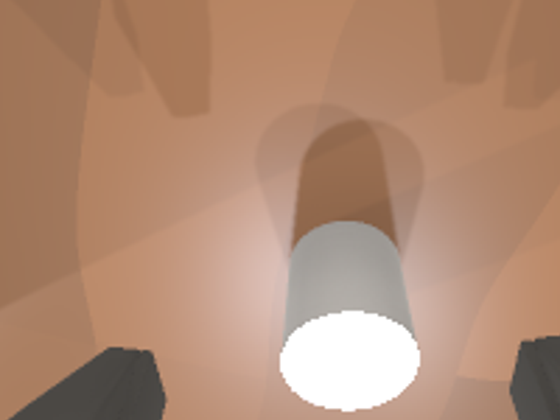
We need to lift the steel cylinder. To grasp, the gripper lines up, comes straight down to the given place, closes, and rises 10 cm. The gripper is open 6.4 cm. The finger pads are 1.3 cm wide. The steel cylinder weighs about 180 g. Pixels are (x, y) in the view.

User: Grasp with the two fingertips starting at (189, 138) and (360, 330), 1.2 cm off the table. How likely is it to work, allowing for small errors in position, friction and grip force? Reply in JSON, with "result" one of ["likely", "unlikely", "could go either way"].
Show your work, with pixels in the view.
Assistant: Way in: a finger hits the steel cylinder at (347, 409).
Answer: {"result": "unlikely"}
